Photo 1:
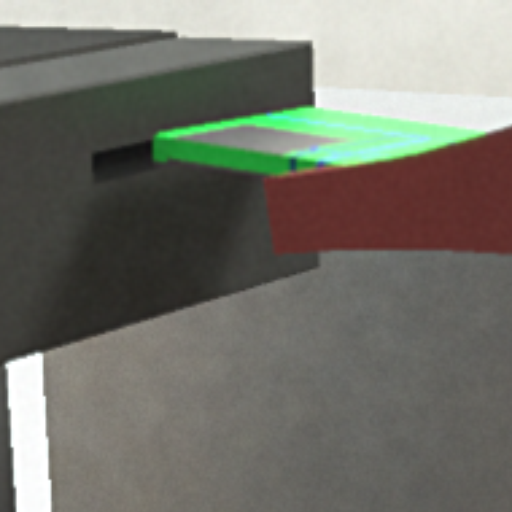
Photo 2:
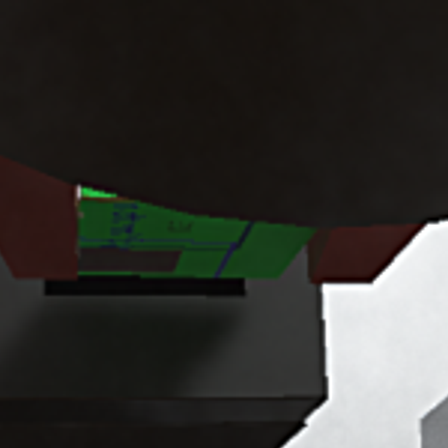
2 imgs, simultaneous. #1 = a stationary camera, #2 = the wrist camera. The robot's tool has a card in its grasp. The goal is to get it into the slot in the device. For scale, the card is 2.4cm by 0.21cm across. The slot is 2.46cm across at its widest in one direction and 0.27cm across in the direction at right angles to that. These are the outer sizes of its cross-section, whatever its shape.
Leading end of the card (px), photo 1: (234, 132)
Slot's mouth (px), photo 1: (178, 149)
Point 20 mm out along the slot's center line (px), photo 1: (374, 160)
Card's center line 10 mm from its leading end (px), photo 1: (330, 146)
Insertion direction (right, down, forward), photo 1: [-0.83, -0.15, 0.54]
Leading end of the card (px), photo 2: (178, 268)
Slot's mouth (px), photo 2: (145, 285)
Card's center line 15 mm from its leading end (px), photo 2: (190, 236)
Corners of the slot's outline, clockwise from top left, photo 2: (43, 274), (245, 275), (245, 296), (43, 296)
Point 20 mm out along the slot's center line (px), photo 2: (159, 231)
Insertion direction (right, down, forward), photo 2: [-0.08, 0.21, 0.98]
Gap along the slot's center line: 3.5 mm
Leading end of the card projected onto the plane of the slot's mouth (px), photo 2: (175, 276)
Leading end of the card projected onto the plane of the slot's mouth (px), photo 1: (202, 130)

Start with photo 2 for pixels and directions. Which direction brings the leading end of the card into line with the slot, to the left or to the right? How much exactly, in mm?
Left, 3.2 mm

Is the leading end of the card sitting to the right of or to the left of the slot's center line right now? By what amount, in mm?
Right, 3.2 mm

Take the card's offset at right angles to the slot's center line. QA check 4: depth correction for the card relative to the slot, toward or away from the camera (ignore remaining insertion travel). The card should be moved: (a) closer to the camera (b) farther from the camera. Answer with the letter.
a

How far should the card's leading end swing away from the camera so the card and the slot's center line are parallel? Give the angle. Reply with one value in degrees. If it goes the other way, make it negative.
-4.4

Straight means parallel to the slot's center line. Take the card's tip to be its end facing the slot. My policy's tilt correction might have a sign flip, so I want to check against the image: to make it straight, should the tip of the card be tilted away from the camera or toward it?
The tip should be tilted toward the camera.

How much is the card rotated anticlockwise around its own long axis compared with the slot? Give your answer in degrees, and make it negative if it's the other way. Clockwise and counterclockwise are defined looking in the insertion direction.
-1.4

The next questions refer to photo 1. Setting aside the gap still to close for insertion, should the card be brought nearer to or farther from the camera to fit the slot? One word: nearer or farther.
nearer
